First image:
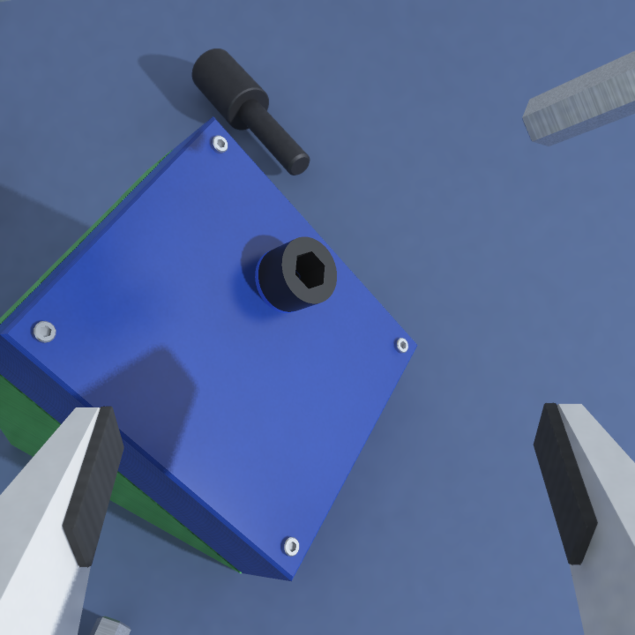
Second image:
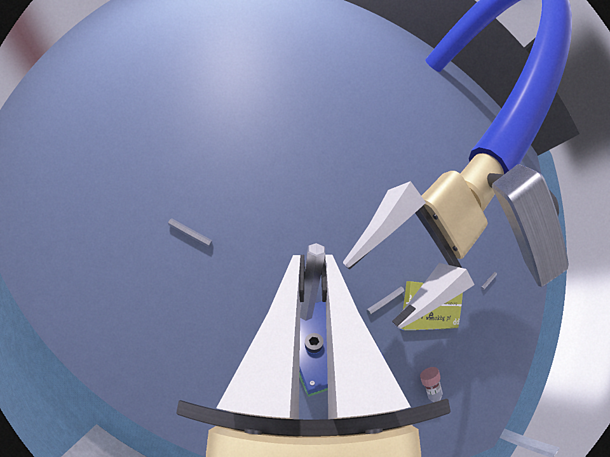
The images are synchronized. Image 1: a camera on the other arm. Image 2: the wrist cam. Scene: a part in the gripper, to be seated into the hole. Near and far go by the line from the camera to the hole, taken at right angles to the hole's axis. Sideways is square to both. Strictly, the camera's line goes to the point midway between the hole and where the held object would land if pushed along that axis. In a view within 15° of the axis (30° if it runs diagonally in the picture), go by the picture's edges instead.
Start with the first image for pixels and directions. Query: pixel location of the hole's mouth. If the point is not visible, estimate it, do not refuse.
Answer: [310, 270]
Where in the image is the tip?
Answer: [536, 124]
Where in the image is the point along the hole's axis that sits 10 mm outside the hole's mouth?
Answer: [337, 259]
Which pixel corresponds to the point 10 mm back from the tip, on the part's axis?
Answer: [588, 102]
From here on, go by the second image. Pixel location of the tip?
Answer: [305, 315]
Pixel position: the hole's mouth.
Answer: [314, 341]
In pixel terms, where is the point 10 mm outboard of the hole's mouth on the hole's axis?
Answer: [314, 336]
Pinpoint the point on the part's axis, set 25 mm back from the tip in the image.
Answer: [309, 291]
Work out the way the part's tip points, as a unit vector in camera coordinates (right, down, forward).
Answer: [-0.10, 0.80, 0.60]
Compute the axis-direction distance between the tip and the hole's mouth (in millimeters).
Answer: 62.9
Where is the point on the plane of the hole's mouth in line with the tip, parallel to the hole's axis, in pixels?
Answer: [306, 349]
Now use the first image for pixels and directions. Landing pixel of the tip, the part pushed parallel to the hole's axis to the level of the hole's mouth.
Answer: [313, 229]
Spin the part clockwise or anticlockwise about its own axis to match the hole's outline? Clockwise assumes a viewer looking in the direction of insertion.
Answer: anticlockwise
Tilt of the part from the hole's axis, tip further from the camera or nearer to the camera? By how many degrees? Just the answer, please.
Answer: 5 deg further
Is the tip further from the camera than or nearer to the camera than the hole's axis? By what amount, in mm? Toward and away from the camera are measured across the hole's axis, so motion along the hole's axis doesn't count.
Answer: 6.0 mm further
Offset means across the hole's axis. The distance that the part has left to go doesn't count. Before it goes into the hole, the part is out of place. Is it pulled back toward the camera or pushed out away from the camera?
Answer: Pushed out
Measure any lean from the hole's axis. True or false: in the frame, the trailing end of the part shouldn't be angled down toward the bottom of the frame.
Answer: True
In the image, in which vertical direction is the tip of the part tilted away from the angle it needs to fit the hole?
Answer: Up
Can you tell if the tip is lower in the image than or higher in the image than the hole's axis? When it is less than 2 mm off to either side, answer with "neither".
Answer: higher
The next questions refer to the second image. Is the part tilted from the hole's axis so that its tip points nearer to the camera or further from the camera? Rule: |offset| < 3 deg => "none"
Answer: none
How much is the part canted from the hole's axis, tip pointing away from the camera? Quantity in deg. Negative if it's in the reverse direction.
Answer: -2
